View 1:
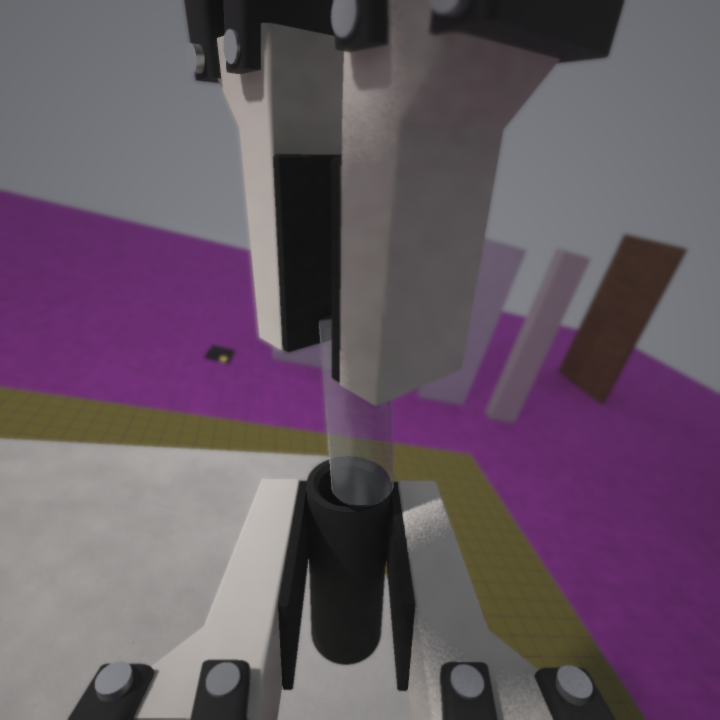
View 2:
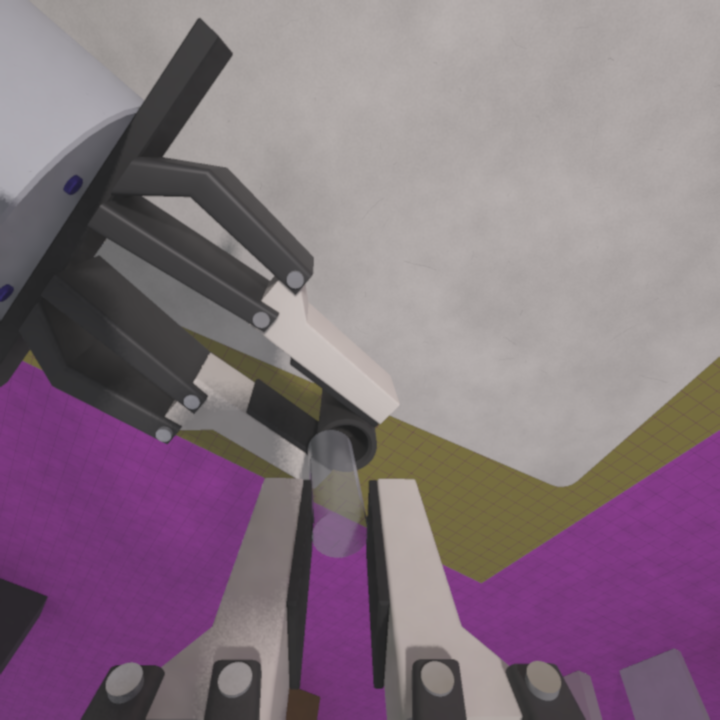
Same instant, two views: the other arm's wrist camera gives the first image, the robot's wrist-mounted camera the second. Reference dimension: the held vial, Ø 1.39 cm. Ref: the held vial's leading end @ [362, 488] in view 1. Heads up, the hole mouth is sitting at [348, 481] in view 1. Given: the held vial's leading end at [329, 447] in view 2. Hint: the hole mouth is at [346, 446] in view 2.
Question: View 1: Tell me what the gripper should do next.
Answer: Swing the held vial's back end 4° to the right and 4° toward the viewer, pivoting on its tip. Move the held vial 3.2 mm to the left and 4.3 mm away from the viewer. Then guide it straight in.
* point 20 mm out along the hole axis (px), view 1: [350, 408]
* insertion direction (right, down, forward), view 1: [-0.02, 0.91, 0.42]
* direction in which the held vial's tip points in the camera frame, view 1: [0.05, 0.94, 0.35]
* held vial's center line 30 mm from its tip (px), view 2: [337, 509]
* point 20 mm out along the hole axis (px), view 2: [346, 484]
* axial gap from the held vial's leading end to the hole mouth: 1.7 mm
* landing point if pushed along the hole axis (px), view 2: [329, 444]
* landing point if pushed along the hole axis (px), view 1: [362, 494]
